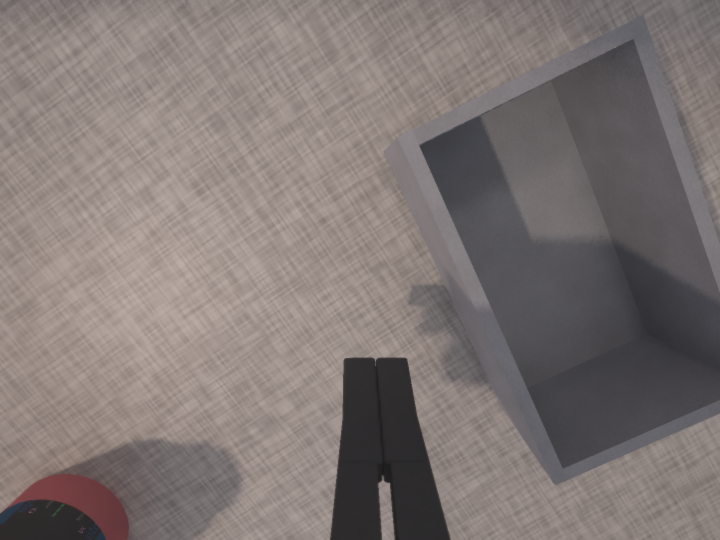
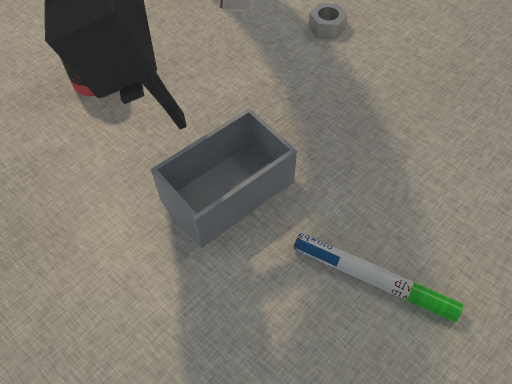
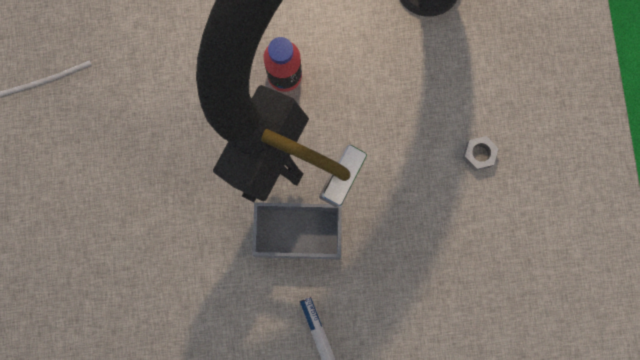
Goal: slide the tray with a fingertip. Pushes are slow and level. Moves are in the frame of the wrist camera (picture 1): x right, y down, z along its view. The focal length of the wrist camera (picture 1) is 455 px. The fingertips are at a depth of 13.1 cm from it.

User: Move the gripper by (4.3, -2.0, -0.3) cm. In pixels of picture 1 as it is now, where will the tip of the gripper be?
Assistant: (528, 299)

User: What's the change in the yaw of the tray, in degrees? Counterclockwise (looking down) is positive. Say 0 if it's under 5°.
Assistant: 0

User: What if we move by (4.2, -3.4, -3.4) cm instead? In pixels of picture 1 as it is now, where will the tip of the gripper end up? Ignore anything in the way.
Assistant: (576, 239)

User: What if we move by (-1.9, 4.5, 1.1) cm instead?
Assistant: (313, 503)
